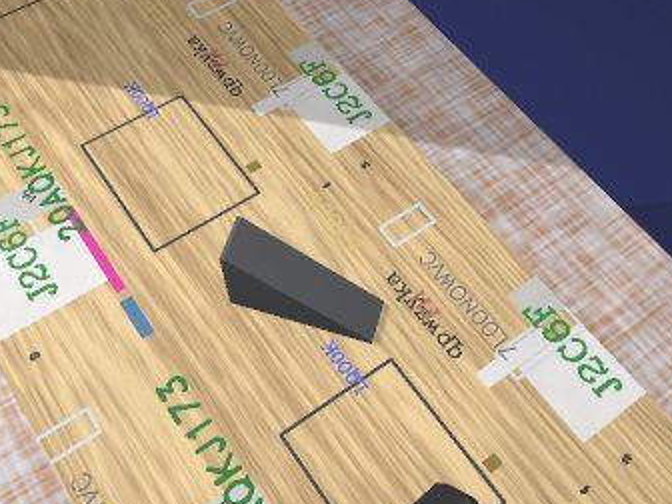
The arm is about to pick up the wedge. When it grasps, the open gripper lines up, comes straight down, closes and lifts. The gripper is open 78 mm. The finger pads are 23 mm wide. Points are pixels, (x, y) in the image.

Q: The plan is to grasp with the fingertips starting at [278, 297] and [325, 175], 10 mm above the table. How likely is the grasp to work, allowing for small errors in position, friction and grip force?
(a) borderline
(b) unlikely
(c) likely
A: b
